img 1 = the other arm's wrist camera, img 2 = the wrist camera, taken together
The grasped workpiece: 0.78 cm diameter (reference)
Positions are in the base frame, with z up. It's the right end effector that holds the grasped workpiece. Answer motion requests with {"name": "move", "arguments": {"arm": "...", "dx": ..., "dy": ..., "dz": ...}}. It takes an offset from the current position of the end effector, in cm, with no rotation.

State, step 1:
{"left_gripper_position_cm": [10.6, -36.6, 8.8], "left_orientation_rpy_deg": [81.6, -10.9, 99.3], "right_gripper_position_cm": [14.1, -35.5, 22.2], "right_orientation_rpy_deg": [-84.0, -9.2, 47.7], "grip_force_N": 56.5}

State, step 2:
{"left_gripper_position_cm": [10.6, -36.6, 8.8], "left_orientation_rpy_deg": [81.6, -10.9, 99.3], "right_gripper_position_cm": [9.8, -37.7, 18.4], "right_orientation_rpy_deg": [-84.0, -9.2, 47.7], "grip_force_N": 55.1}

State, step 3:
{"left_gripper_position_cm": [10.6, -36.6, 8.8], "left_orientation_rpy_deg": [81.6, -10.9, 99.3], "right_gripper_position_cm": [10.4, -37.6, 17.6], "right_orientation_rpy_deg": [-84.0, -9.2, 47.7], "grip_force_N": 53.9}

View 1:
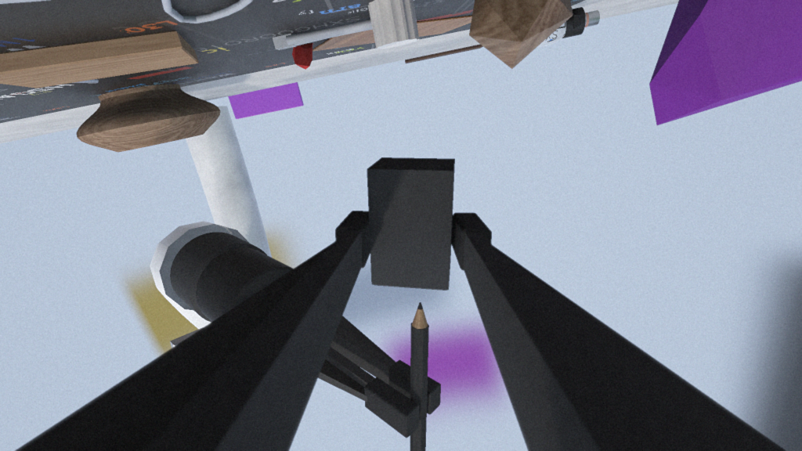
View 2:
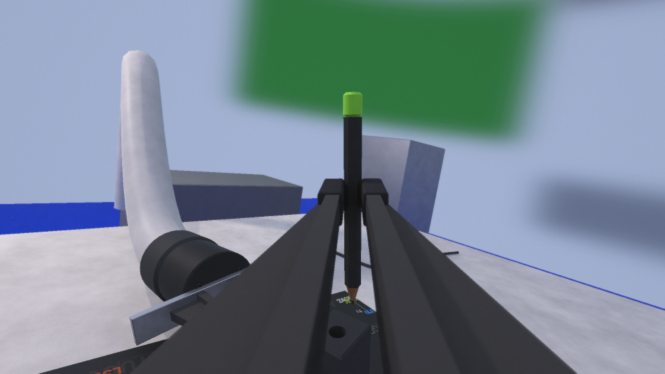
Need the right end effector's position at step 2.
[9.8, -37.7, 18.4]
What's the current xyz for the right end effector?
[10.4, -37.6, 17.6]
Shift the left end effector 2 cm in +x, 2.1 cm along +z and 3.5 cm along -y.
{"name": "move", "arguments": {"arm": "left", "dx": 2.0, "dy": -3.5, "dz": 2.1}}
